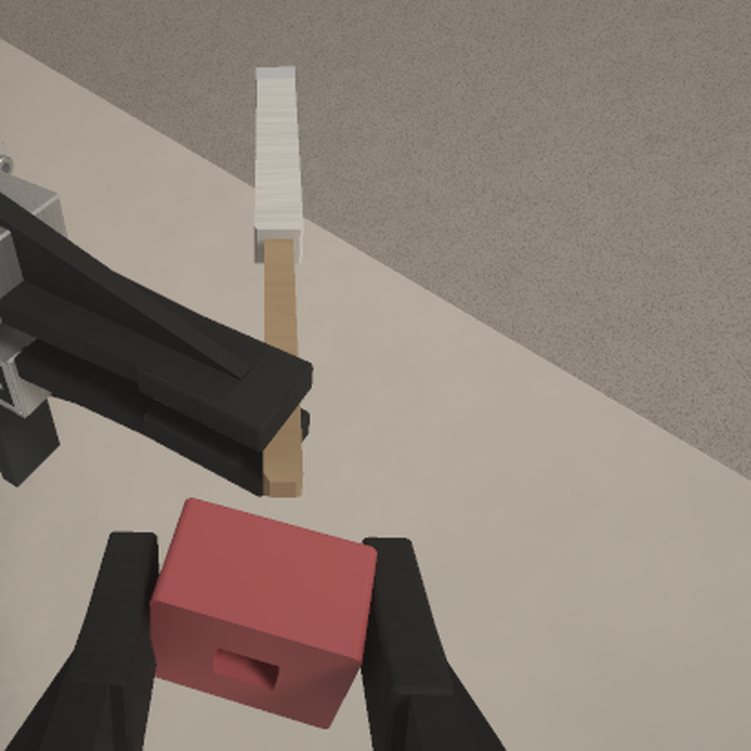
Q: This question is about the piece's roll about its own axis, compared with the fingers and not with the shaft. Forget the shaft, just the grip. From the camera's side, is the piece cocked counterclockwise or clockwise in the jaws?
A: clockwise
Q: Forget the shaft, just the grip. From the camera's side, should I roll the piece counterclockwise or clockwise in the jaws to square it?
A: counterclockwise
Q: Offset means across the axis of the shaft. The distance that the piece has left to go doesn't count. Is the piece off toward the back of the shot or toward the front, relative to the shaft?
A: Toward the front
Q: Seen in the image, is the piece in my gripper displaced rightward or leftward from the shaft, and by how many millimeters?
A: Leftward, 1.9 mm
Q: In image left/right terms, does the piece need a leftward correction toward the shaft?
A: No
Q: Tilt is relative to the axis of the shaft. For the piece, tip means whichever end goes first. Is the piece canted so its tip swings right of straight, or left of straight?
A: Right
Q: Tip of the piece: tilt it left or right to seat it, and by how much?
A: Left by 13°
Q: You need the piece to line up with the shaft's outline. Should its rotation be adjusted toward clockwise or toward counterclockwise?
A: It should be adjusted toward counterclockwise.
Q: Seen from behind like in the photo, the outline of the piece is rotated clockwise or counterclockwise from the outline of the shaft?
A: clockwise
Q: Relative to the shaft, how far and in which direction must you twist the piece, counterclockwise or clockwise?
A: Twist it 6° counterclockwise.
